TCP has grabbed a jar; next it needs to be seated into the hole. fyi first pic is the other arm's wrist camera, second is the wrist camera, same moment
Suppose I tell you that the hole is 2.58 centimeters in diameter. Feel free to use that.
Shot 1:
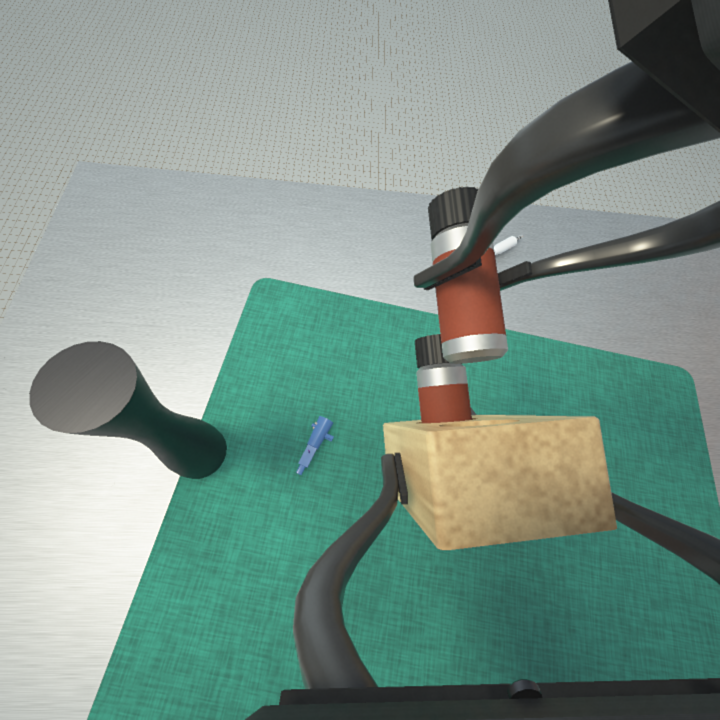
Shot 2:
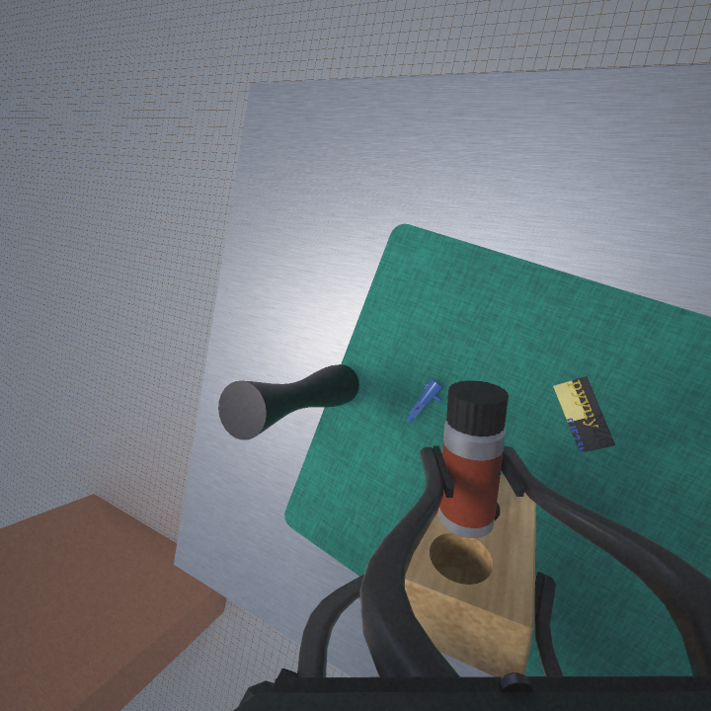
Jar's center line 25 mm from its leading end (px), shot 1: (466, 288)

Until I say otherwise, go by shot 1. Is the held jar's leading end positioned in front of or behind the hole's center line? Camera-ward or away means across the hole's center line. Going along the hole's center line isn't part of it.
In front

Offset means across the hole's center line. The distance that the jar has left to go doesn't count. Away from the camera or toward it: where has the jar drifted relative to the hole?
Toward it
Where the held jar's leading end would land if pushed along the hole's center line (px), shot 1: (483, 422)
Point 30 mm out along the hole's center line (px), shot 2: (465, 498)
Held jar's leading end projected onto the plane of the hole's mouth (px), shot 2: (461, 561)
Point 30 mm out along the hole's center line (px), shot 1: (467, 335)
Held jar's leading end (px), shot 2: (465, 521)

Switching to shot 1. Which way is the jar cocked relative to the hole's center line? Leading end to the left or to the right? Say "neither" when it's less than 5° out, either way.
neither
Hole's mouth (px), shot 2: (460, 556)
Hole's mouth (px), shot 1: (478, 423)
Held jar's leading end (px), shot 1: (475, 360)

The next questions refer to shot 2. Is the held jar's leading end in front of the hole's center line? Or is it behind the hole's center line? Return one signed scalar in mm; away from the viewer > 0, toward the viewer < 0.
-2.4
